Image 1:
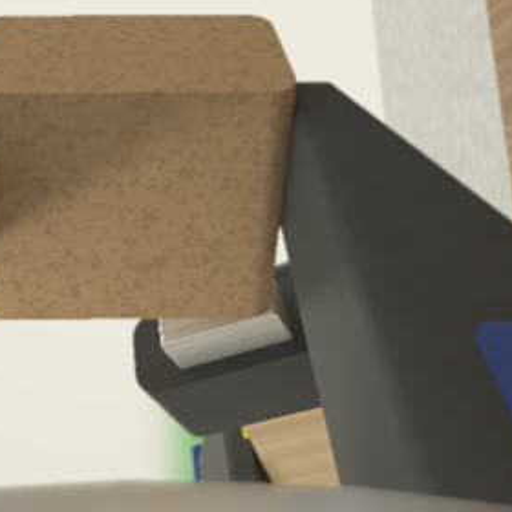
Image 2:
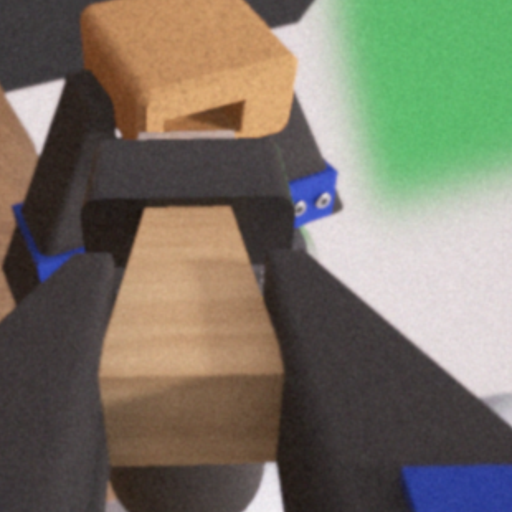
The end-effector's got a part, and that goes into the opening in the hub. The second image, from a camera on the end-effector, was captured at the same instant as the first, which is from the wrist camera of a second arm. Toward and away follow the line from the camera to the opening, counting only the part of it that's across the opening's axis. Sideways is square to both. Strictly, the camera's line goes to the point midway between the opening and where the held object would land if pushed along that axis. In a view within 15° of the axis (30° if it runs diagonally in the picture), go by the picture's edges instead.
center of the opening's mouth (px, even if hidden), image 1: (157, 278)
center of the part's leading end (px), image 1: (212, 304)
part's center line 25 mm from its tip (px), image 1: (263, 371)
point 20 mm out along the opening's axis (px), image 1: (155, 380)
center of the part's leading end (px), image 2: (186, 149)
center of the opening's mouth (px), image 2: (203, 127)
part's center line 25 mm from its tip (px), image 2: (188, 221)
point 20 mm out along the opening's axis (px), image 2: (249, 191)
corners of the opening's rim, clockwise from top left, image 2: (163, 122), (244, 100), (240, 132), (162, 154)
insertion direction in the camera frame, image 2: [-0.43, -0.71, 0.57]
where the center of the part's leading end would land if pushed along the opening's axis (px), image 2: (166, 120)
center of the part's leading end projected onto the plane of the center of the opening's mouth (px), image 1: (215, 255)

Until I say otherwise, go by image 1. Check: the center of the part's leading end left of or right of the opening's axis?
right

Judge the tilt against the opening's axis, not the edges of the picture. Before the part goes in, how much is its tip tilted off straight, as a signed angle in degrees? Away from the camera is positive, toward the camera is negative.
-18.6°

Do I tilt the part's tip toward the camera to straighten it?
No.

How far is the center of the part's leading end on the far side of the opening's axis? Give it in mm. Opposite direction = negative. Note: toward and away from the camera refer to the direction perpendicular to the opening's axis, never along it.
+5.4

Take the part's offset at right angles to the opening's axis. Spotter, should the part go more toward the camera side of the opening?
Yes

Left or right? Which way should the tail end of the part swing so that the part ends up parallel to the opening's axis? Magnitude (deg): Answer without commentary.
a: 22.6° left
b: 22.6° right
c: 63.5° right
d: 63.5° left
a

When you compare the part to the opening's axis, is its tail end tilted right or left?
right
